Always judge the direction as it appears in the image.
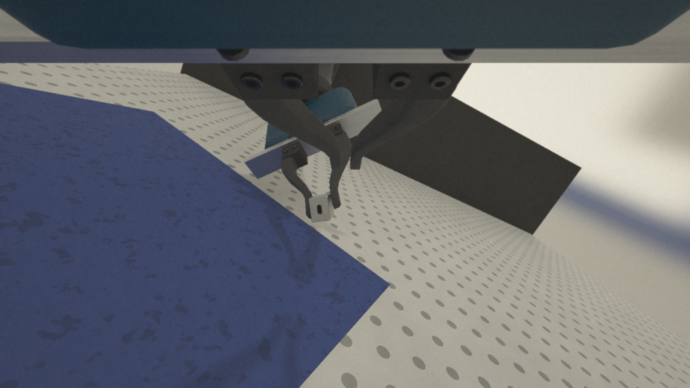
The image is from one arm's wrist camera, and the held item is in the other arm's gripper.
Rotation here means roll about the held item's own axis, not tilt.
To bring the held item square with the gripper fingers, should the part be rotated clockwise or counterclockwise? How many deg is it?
Counterclockwise, 15°
